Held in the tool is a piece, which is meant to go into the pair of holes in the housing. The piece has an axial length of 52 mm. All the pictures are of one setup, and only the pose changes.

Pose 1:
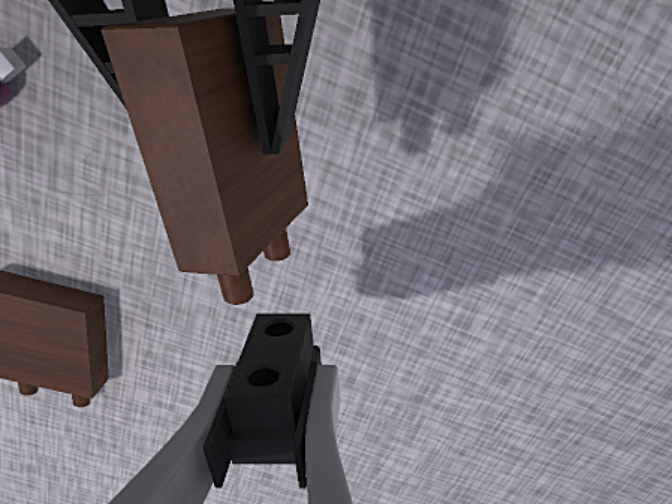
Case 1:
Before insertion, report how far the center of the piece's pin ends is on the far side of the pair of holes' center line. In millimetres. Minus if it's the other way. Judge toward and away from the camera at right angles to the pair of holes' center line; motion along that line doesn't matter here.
-0.2

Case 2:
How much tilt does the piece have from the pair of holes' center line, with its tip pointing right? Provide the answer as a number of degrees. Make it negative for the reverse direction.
3

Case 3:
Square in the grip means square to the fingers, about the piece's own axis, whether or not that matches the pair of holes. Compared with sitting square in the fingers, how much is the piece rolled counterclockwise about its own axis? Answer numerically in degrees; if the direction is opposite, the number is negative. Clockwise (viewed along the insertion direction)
-13

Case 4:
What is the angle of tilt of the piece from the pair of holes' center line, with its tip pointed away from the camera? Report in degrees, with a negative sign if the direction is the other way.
-1

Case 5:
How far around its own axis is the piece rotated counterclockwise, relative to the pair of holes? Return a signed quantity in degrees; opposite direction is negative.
-13
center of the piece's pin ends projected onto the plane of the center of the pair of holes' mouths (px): (272, 349)

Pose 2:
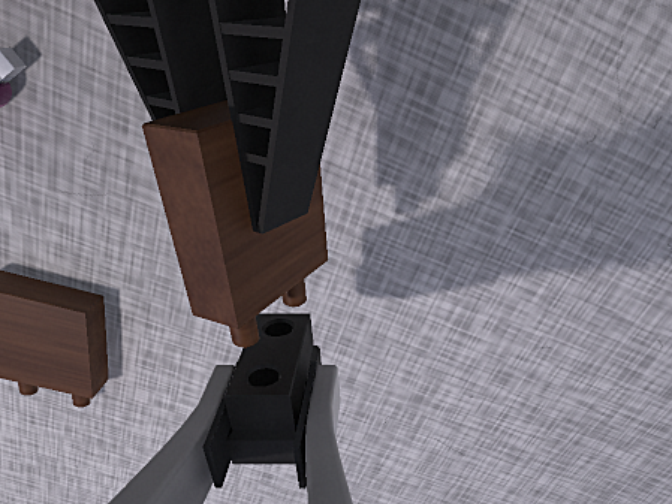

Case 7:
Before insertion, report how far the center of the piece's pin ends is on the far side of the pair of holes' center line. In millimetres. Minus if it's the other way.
5.6

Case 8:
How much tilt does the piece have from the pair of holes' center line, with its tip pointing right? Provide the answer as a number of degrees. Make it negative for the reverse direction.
0

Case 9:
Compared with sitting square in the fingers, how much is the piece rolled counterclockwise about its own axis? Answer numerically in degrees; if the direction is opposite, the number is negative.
9

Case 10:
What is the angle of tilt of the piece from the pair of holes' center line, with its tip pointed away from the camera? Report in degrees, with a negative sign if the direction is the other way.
0

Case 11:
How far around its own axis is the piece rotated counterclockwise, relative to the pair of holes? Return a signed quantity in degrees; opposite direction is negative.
-26
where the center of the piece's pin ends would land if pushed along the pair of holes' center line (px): (274, 337)

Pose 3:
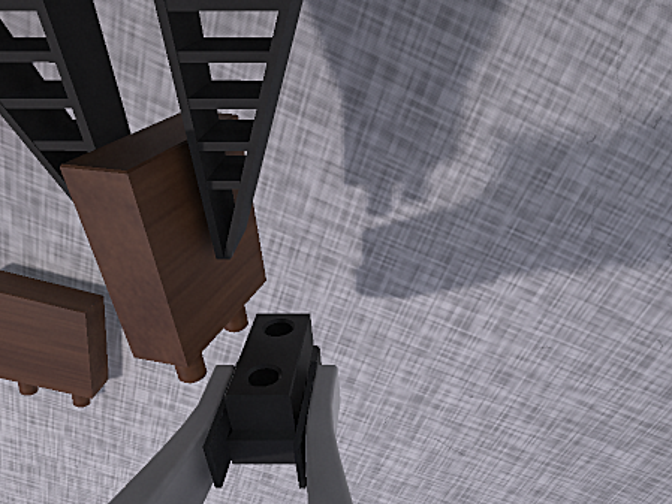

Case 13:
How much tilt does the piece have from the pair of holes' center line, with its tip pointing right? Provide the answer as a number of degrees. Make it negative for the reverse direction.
0

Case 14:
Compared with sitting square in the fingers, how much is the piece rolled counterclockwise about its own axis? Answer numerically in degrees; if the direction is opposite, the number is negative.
-15

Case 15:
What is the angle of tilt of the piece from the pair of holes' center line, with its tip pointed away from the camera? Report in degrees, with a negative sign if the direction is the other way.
2

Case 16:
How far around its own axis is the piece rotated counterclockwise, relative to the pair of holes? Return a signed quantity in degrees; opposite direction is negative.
-15
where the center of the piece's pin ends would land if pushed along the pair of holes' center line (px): (217, 356)
